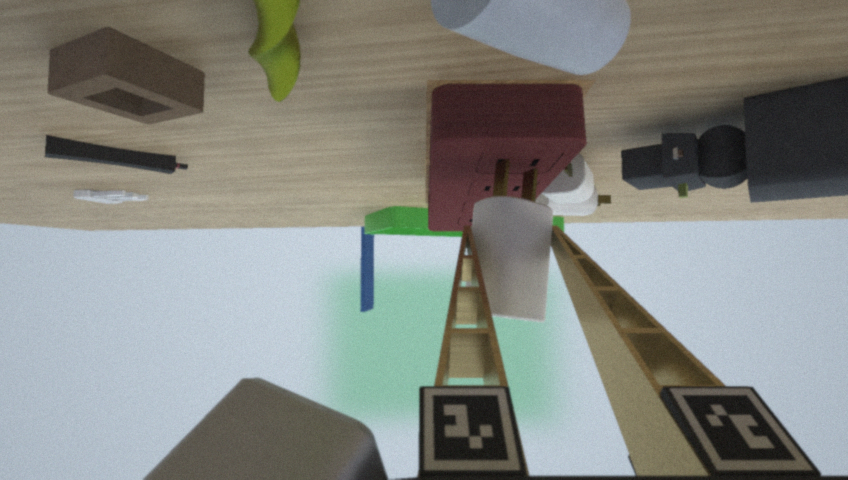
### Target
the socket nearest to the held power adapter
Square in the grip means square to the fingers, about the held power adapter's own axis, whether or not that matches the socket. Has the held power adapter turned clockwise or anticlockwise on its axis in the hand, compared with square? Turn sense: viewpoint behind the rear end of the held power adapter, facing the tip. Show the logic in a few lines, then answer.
Across its tip, its midline runs from (501, 160) to (532, 170)
Square in the fingers, that would run from (497, 163) to (536, 167)
So it's rolled about 26° clockwise
Answer: clockwise

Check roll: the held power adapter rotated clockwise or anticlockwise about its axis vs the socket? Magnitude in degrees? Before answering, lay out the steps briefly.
Across its tip, its midline runs from (501, 160) to (532, 170)
Matched to the socket, that would run from (497, 163) to (536, 167)
So it's rolled about 26° clockwise
Answer: 26° clockwise

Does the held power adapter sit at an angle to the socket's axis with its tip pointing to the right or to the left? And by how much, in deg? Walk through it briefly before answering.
Tip at (517, 165)
50 mm back along its center line: (504, 303)
If it were straight, that would be at (523, 304)
The difference has a component of 18.8 px to the left
At about 2.98 px/mm, that's 18.8 / 2.98 = 6.3 mm
Its rear end leans asin(6.3 / 50) = 7° that way, so its tip points to the right
Answer: 7° right

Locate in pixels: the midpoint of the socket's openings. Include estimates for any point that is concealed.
(517, 162)

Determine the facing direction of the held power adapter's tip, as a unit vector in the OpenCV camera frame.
[0.12, -0.98, 0.17]

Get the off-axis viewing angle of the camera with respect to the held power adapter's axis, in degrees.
69

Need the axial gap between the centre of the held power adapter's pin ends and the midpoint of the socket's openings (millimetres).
1.0

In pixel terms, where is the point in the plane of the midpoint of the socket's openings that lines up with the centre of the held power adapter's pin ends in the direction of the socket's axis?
(516, 162)
